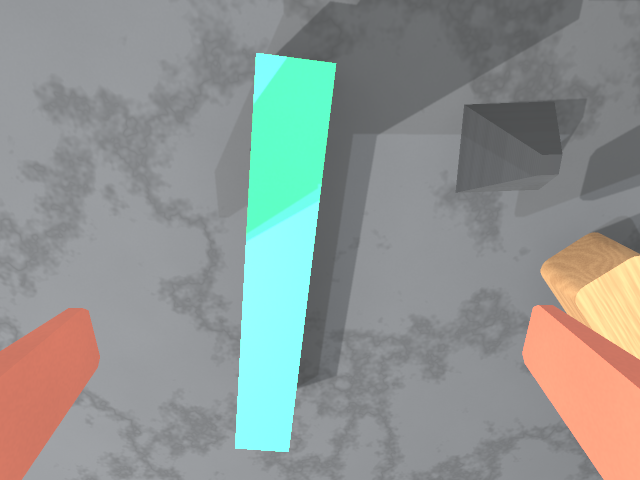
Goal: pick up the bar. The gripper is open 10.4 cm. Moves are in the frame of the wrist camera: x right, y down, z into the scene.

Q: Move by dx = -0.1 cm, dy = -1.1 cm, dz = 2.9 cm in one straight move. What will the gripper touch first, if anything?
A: Nothing

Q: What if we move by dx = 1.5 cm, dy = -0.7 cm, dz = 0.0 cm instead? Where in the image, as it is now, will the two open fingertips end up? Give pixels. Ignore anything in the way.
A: (158, 305) and (590, 302)

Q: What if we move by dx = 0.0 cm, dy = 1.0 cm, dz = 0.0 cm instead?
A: (94, 376) and (527, 371)

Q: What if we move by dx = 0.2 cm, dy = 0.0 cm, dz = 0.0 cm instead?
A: (102, 333) and (535, 330)
